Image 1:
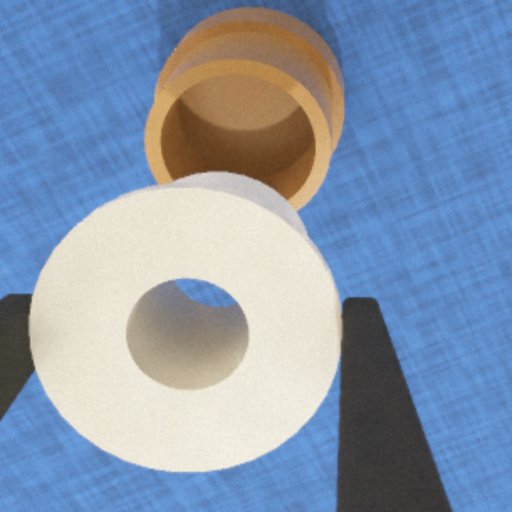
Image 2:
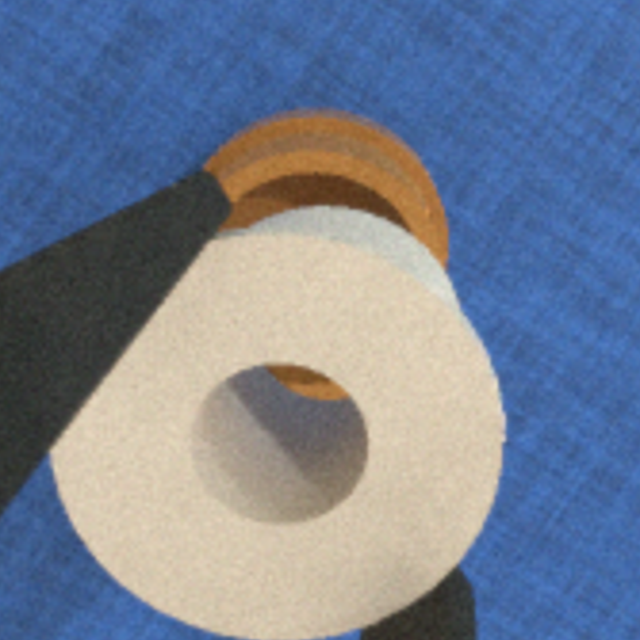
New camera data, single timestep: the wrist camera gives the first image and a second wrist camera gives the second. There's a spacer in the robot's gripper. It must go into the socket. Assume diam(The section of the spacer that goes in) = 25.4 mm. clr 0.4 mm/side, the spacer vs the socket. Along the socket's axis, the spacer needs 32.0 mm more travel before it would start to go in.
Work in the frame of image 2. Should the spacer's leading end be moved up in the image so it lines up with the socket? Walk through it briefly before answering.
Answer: Leading end at [327, 334], socket at [311, 279]
Gap along the axis ≈ 32.0 mm
Pushed straight in, it lands at [331, 256]
Its miss has a component of 21.8 px up in the image
Scale that way ≈ 8.09 px/mm
Offset = 21.8 / 8.09 = 2.7 mm
=> no
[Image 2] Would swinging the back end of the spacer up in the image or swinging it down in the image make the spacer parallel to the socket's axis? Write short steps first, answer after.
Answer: Leading end at [327, 334]
20 mm back along its center line: [287, 428]
If it were straight, that would be at [324, 407]
The difference has a component of 19.6 px down in the image
At about 12.03 px/mm, that's 19.6 / 12.03 = 1.6 mm
Its back end leans asin(1.6 / 20) = 5° that way, so its leading end points up in the image
=> up
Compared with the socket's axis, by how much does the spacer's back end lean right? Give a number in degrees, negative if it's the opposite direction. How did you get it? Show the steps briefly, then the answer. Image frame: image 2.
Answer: Leading end at [327, 334]
20 mm back along its center line: [287, 428]
If it were straight, that would be at [324, 407]
The difference has a component of 38.8 px left
At about 13.05 px/mm, that's 38.8 / 13.05 = 3.0 mm
Its back end leans asin(3.0 / 20) = 9° that way, so its leading end points right
=> -9
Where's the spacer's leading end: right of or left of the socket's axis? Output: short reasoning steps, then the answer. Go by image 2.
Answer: Leading end at [327, 334], socket at [311, 279]
Gap along the axis ≈ 32.0 mm
Pushed straight in, it lands at [331, 256]
Its miss has a component of 20.3 px right
Scale that way ≈ 8.6 px/mm
Offset = 20.3 / 8.6 = 2.4 mm
=> right
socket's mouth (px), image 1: [238, 146]
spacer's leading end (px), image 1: [219, 260]
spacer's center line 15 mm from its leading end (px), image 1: [200, 306]
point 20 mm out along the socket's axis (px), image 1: [221, 199]
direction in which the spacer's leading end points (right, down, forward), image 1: [-0.08, -0.21, 0.98]
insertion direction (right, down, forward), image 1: [-0.07, -0.37, 0.93]
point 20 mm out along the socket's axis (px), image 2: [306, 326]
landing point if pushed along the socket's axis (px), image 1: [246, 164]
